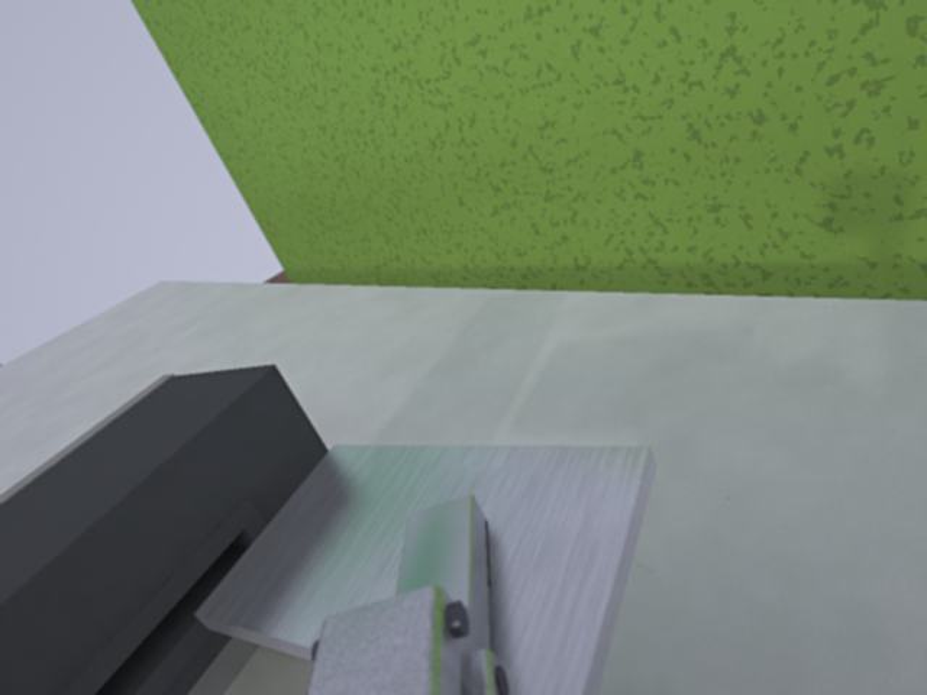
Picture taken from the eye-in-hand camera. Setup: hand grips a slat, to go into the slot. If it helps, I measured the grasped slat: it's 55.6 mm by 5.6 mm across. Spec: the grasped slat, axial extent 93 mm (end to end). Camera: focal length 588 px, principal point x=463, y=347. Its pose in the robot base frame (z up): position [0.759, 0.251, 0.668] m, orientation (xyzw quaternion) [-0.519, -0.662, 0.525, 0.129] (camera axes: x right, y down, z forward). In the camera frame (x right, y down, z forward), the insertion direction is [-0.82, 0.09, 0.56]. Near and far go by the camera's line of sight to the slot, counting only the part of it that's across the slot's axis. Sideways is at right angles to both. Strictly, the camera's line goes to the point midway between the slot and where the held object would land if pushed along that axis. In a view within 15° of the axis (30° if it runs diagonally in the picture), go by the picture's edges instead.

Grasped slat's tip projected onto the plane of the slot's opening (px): x=261, y=523
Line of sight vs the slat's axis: 39.0°
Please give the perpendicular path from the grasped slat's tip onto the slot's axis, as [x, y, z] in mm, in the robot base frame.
[33.1, 0.0, -0.8]
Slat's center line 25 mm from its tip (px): x=345, y=534
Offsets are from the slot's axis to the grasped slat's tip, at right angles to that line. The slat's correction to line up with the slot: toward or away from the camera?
Toward
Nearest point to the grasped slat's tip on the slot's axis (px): x=183, y=642
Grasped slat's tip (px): x=278, y=525
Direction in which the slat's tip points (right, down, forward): [-0.82, 0.09, 0.56]
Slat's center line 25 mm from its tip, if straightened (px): x=345, y=534
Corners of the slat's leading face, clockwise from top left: x=333, y=444, x=342, y=458, x=208, y=628, x=194, y=614
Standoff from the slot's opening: 7 mm
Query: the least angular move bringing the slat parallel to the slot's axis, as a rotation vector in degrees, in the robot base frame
[0, 0, 0]
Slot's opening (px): x=165, y=636
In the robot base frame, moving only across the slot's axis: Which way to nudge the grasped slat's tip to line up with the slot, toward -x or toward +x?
+x
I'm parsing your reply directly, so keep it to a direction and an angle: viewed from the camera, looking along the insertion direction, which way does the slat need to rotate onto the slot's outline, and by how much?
clockwise 1.8°
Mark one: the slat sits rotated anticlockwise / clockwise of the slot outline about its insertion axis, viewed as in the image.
anticlockwise
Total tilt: 0.0°
